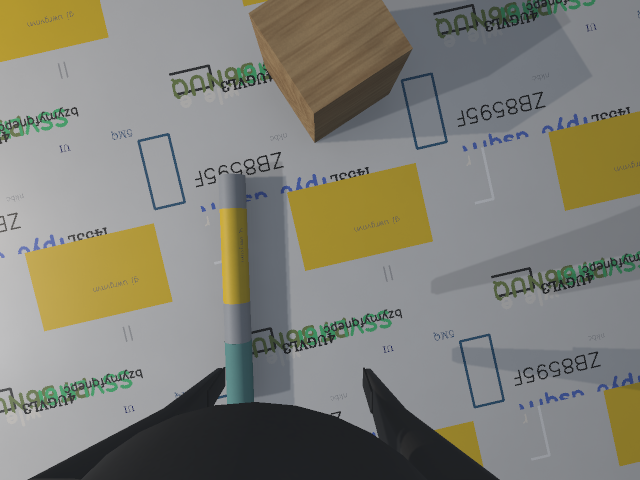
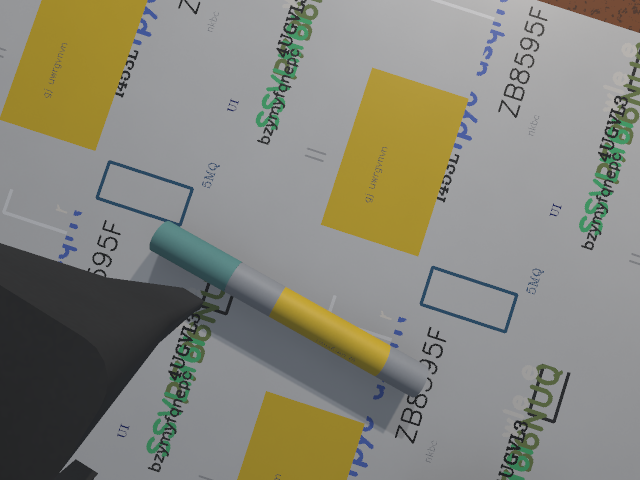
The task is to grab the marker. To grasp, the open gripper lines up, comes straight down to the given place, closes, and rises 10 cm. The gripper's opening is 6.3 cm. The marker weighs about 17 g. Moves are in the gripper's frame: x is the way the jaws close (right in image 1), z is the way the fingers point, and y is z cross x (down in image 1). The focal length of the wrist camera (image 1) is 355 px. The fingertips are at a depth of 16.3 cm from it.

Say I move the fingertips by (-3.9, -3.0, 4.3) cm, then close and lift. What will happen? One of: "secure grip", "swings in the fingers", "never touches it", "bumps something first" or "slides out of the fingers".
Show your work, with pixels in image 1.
Open fingertips: (176, 295) and (285, 295)
Their height above the table: 1.9 cm
Way in: clear.
Between the pads: nothing. They close 0.3 cm short of it.
Answer: never touches it
